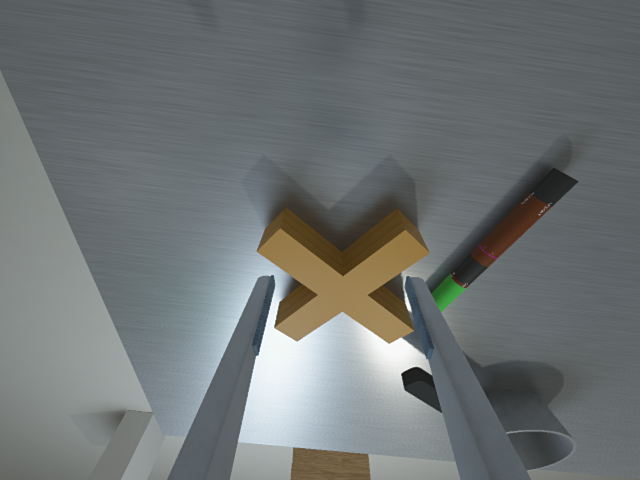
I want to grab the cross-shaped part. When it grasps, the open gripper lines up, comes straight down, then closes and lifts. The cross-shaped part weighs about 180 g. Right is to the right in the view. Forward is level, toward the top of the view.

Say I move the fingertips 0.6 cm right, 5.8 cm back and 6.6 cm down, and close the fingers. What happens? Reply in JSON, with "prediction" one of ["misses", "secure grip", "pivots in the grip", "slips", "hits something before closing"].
{"prediction": "secure grip"}

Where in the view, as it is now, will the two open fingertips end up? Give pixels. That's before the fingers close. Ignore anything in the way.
(301, 279) and (382, 280)
